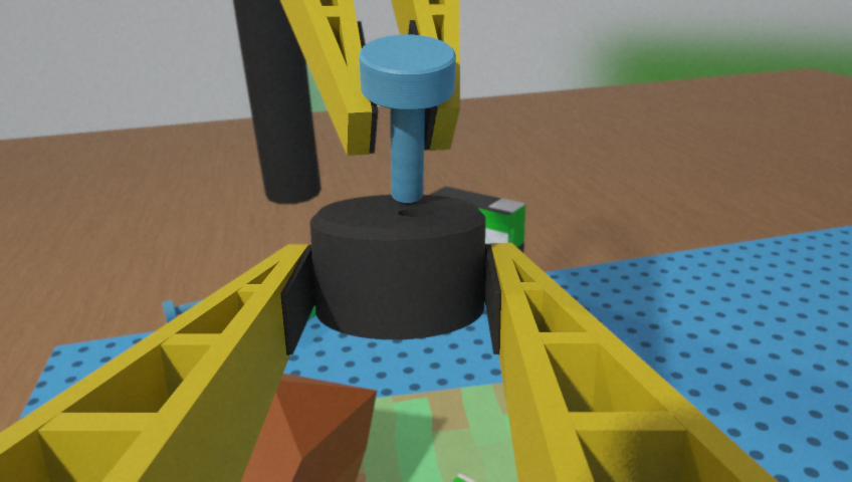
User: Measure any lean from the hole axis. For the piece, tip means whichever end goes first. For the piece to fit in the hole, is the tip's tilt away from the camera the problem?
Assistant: Yes

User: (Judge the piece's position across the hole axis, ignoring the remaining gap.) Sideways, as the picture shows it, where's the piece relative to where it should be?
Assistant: Too far left

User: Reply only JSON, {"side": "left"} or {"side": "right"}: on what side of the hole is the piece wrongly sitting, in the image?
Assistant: {"side": "left"}

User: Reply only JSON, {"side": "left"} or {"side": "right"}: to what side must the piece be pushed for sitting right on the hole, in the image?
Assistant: {"side": "right"}

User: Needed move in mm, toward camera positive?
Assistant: 10.2 mm

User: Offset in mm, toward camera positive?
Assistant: -10.2 mm

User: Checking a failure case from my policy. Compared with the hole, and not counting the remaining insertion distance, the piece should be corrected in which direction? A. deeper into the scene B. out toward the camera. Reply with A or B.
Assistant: B
